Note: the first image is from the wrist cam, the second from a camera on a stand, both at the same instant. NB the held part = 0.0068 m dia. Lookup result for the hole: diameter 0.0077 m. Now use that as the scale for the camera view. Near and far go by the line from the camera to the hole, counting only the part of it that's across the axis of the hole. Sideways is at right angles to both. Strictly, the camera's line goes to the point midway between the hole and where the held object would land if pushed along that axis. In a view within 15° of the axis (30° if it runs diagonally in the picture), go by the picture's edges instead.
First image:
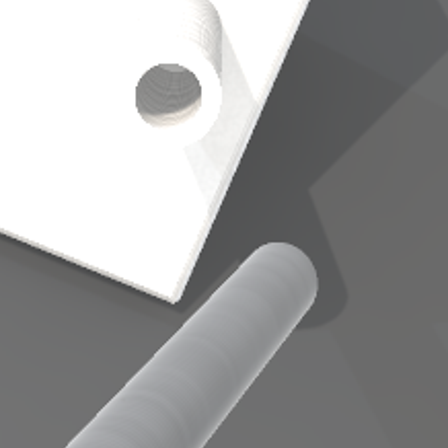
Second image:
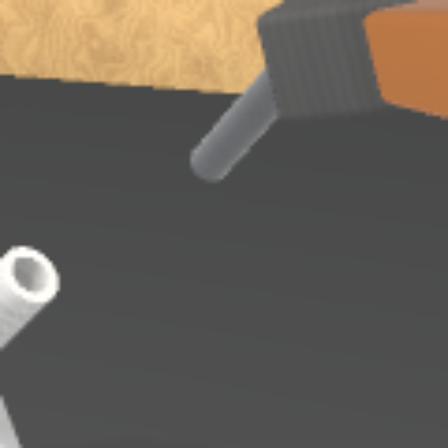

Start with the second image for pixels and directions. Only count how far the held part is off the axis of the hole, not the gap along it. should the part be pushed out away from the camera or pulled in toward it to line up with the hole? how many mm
pulled in toward the camera, 10.6 mm
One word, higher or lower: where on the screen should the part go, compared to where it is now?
higher
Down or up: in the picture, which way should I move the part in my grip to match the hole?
up
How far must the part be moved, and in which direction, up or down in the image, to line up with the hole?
8.5 mm up
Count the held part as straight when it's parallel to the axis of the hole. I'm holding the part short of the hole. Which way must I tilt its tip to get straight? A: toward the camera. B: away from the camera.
A
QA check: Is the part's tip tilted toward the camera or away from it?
The tip is tilted 18° away from the camera.
